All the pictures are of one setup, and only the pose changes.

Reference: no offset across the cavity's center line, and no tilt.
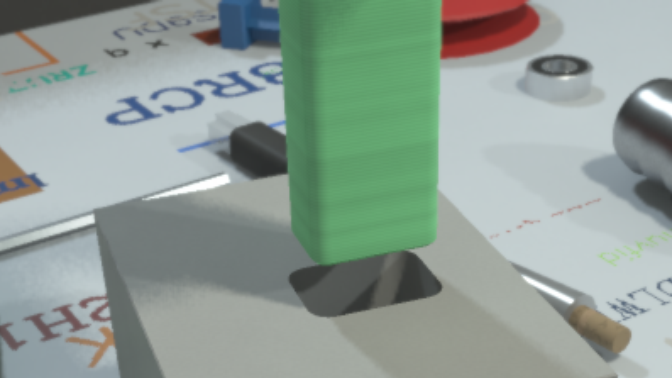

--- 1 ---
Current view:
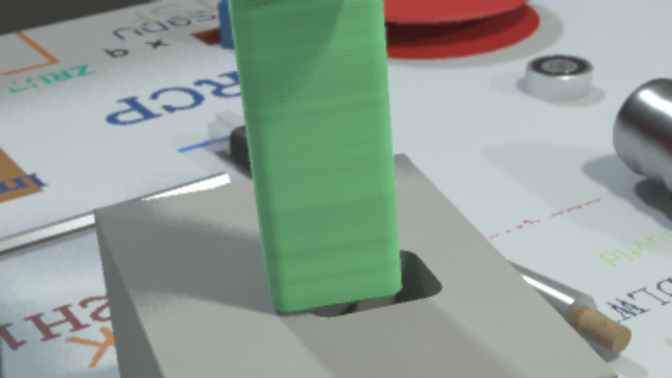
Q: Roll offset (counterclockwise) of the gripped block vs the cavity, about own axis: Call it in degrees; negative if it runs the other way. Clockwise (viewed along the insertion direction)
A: -10
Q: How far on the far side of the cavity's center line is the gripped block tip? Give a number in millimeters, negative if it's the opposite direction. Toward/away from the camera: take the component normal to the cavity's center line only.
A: -2.1
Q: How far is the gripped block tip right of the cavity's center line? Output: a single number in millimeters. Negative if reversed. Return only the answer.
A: -5.7
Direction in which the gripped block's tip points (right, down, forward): [0.10, 0.80, 0.59]

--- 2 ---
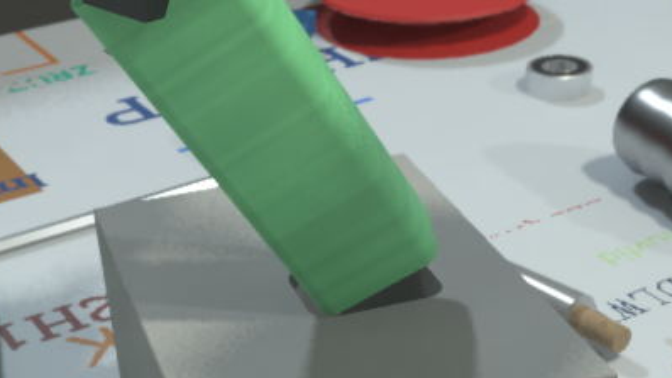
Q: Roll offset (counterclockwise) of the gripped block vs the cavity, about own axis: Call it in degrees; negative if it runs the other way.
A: -15
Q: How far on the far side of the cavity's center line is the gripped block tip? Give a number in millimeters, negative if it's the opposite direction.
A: -4.6
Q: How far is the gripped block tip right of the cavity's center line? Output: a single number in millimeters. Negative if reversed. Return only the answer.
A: 2.4
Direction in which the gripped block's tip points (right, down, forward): [0.53, 0.57, 0.63]

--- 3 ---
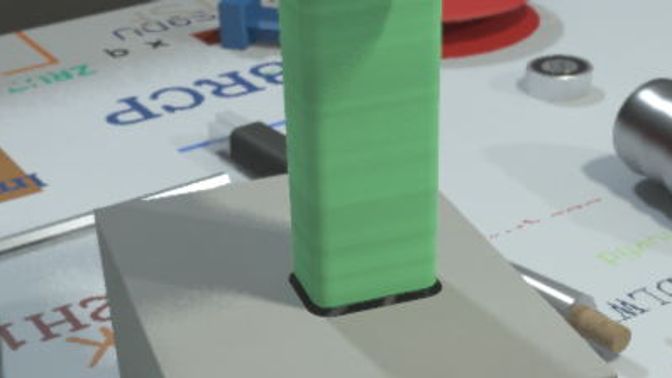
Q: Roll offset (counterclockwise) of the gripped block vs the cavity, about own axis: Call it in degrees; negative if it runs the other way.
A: 0
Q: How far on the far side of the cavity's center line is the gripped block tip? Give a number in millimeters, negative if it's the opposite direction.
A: -0.1
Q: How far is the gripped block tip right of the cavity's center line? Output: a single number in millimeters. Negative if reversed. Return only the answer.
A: 0.0
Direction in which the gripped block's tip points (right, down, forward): [0.05, 0.80, 0.60]

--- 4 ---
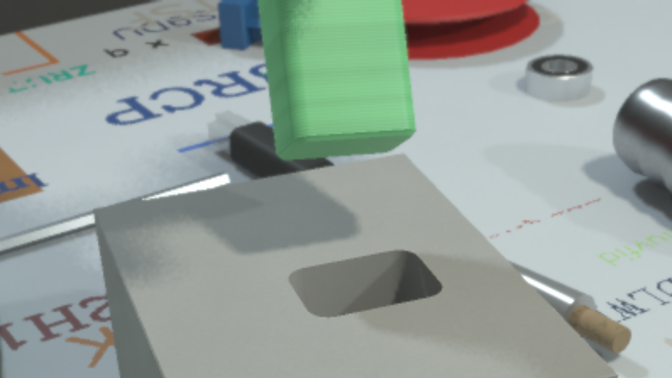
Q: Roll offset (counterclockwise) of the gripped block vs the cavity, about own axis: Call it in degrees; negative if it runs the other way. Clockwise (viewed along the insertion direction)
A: 0
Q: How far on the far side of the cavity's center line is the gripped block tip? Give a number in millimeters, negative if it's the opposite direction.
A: 13.6
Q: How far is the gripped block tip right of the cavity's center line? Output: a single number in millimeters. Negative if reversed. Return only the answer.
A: -2.8
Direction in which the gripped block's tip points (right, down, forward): [0.12, 0.99, 0.04]
